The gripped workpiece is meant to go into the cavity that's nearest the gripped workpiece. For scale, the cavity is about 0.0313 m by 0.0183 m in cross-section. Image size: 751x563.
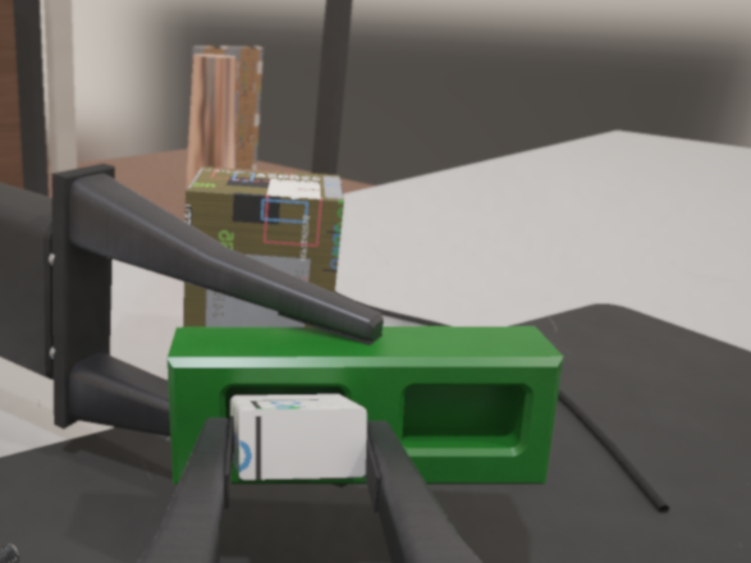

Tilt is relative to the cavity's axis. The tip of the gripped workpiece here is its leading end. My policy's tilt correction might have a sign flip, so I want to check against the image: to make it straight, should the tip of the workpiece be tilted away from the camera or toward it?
The tip should be tilted toward the camera.

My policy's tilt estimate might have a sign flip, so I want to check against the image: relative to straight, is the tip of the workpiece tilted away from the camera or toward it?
The tip is tilted away from the camera.

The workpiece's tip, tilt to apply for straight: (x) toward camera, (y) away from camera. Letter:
x

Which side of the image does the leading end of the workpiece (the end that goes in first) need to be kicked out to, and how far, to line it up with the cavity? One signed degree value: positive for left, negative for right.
-7.7°

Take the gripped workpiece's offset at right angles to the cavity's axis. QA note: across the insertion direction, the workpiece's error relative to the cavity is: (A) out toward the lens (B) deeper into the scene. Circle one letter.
A

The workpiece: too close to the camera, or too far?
Too close

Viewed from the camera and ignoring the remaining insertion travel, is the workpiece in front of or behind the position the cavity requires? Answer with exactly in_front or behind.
in_front
